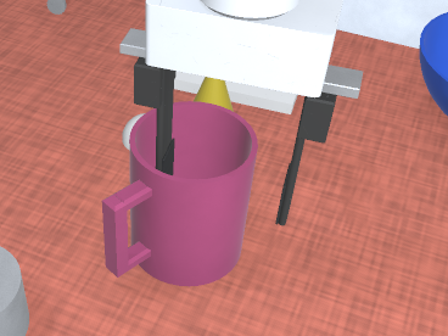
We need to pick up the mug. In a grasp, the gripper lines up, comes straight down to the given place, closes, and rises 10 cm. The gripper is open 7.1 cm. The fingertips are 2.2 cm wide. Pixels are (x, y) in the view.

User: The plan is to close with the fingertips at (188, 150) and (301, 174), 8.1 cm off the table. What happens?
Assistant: It's held firmly, and lifts cleanly.
